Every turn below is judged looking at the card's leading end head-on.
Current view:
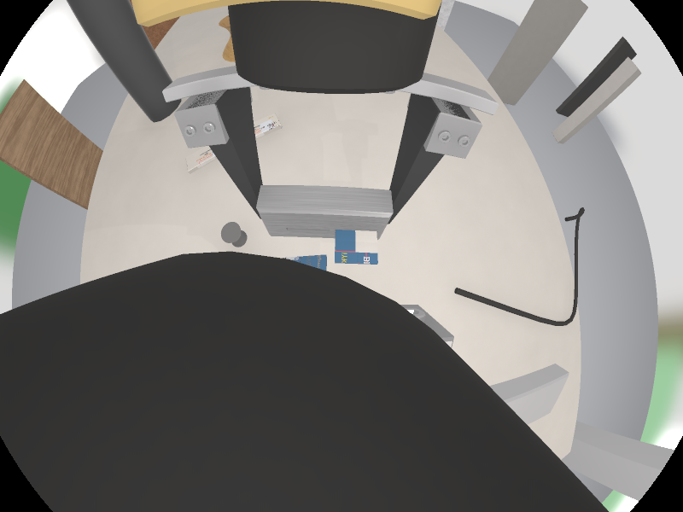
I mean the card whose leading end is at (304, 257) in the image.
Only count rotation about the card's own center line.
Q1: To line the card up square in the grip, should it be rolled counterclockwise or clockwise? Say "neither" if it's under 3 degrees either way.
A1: Counterclockwise
